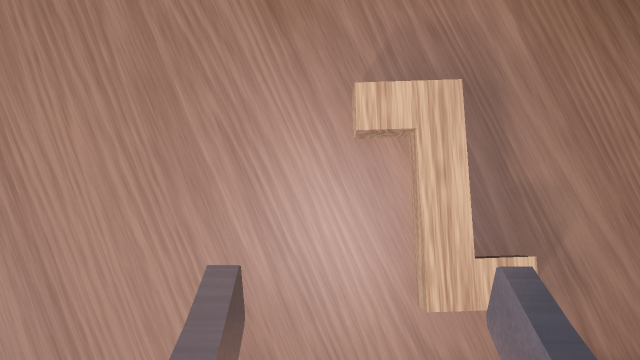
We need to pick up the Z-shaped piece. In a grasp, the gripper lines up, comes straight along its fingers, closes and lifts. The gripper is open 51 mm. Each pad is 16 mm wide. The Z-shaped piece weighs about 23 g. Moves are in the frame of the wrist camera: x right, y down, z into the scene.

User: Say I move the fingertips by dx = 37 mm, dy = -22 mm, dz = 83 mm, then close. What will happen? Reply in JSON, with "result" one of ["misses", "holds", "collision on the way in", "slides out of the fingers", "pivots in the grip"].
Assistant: {"result": "holds"}

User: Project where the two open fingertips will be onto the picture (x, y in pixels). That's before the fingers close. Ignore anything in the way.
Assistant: (375, 181) and (511, 182)

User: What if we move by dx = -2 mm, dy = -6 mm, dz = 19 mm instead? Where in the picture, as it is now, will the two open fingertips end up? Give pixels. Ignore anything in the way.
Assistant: (248, 247) and (457, 248)

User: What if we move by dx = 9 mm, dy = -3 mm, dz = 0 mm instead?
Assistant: (285, 276) and (533, 277)
